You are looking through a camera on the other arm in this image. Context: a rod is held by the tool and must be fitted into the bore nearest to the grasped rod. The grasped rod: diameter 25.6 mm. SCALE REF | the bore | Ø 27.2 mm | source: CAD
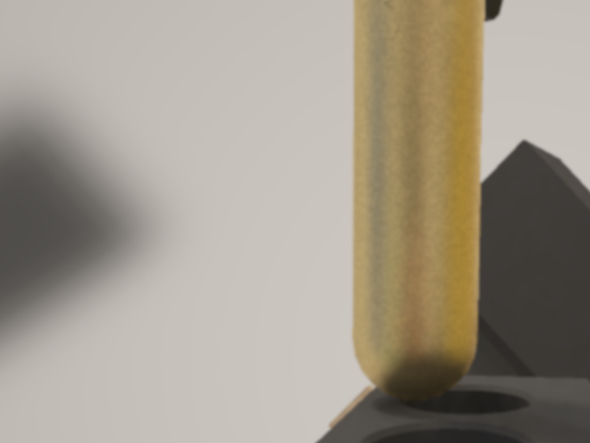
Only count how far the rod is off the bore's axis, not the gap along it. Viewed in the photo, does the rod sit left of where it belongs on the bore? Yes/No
Yes
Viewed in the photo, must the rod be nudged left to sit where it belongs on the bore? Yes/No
No
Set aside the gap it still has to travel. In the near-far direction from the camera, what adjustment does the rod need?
Move it farther from the camera.
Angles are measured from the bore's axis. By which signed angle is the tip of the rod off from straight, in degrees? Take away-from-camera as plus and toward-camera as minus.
-3°
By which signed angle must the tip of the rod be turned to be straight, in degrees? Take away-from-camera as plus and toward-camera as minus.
+3°
